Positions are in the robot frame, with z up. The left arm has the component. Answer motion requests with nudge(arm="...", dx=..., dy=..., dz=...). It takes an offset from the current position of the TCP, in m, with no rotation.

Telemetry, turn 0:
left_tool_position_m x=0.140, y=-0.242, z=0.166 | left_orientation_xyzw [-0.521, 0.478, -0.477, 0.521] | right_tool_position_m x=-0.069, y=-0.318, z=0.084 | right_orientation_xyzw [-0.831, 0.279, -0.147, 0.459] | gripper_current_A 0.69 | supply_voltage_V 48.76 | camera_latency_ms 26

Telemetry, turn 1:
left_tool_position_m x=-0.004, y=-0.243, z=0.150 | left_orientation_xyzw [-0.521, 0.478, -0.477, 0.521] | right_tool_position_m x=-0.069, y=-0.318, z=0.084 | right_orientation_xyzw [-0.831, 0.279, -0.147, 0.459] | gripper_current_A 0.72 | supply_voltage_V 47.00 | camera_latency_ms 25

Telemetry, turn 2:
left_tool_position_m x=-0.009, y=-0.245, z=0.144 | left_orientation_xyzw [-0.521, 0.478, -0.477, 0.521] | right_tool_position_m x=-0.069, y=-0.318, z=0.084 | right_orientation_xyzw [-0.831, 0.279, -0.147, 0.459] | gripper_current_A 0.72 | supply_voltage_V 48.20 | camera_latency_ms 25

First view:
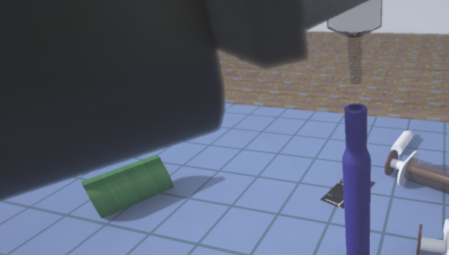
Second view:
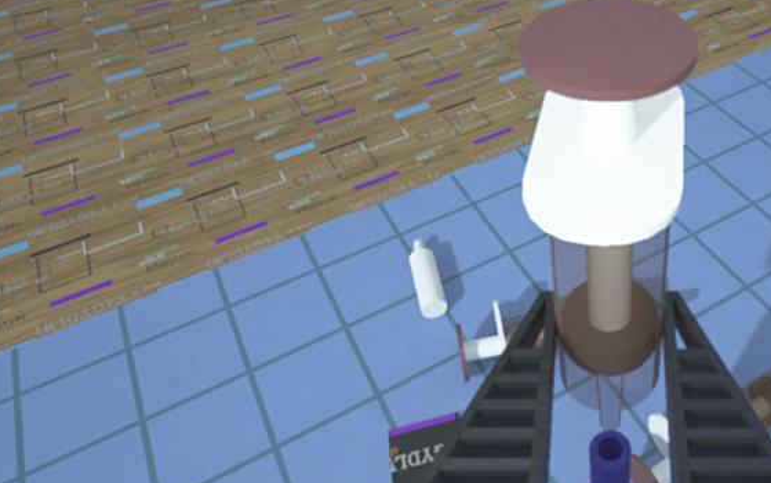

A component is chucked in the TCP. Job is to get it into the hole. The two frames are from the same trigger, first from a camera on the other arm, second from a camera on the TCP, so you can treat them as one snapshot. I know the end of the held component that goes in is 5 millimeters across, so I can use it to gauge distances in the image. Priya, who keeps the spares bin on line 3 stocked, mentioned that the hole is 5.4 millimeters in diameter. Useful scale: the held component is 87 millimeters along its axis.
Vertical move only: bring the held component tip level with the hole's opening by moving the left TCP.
nudge(arm="left", dx=0.000, dy=0.000, dz=-0.010)
